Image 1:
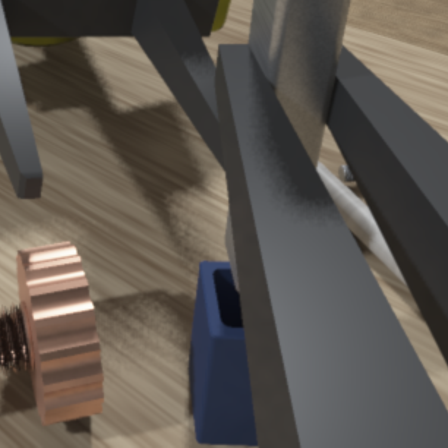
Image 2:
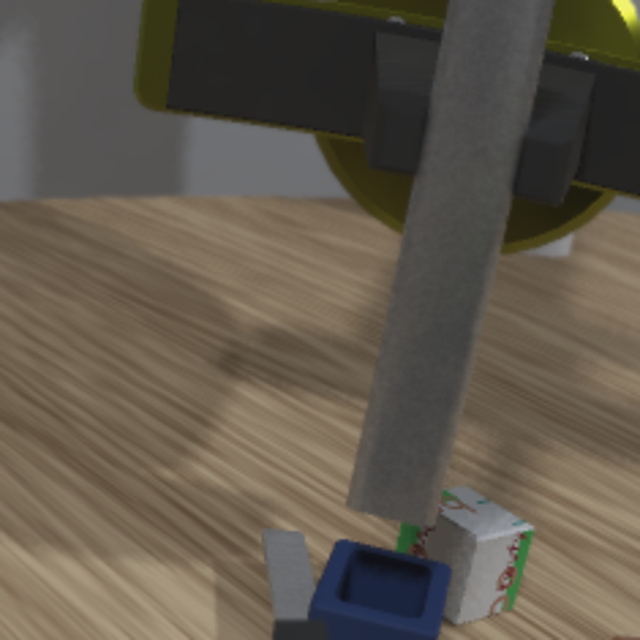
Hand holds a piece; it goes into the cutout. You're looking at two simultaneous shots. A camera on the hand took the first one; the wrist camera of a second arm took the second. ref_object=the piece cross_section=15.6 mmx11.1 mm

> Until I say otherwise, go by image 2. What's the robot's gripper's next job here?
Roll the piece 2.5° clockwise, as seen from its upper end. Shift the piece 1 mm to the right and 1 mm toward the viewer. Then guide it straight in.

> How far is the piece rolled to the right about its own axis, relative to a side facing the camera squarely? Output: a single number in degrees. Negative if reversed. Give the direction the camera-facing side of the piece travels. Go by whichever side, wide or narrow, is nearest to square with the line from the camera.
+0.4
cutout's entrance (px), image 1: (243, 297)
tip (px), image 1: (257, 263)
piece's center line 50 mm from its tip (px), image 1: (290, 54)
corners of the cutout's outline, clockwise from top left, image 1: (211, 268), (262, 269), (277, 329), (221, 327)
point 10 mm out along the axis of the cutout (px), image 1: (248, 263)
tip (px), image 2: (393, 496)
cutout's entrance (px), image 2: (385, 582)
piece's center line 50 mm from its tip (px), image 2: (480, 104)
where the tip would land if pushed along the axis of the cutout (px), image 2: (376, 575)
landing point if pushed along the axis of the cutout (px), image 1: (250, 302)

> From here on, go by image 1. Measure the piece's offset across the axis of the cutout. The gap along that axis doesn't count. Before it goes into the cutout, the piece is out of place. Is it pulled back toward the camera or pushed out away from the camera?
Pulled back

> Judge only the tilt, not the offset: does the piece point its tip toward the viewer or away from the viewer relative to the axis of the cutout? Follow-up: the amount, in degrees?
away, 1.8°
